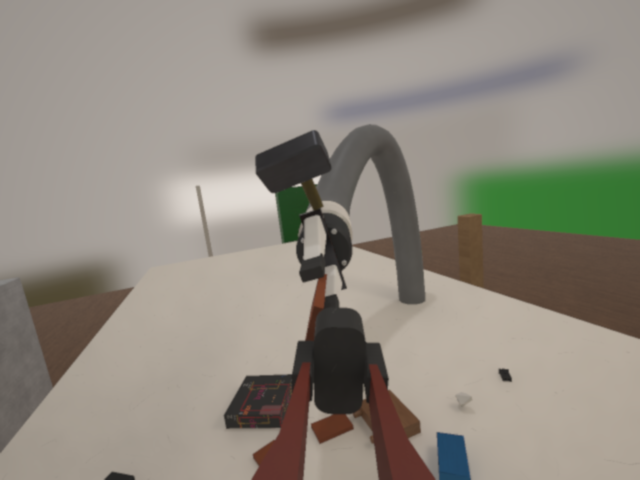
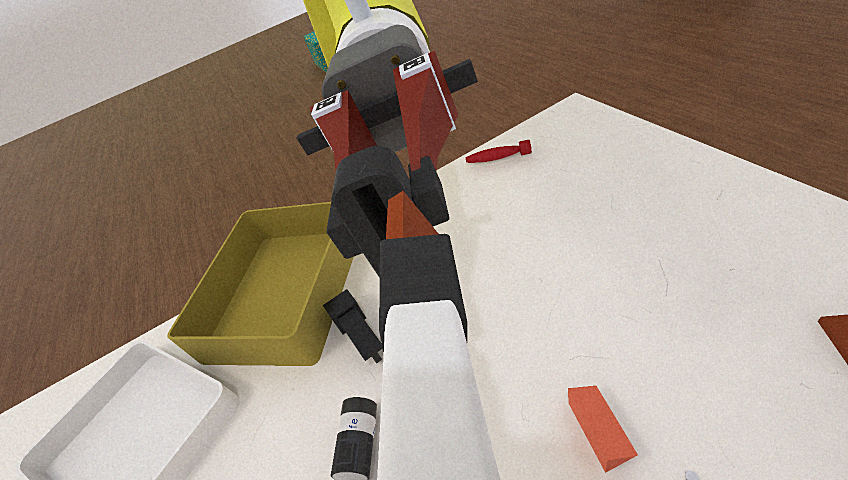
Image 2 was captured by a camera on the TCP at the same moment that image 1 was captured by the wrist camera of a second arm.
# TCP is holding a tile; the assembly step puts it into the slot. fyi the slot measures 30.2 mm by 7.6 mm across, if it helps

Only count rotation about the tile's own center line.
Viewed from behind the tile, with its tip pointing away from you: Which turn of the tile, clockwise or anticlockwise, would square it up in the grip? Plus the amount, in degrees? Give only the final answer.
31 degrees clockwise
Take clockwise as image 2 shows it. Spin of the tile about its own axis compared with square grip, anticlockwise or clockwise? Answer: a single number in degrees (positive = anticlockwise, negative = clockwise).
31
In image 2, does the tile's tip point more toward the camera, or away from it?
away
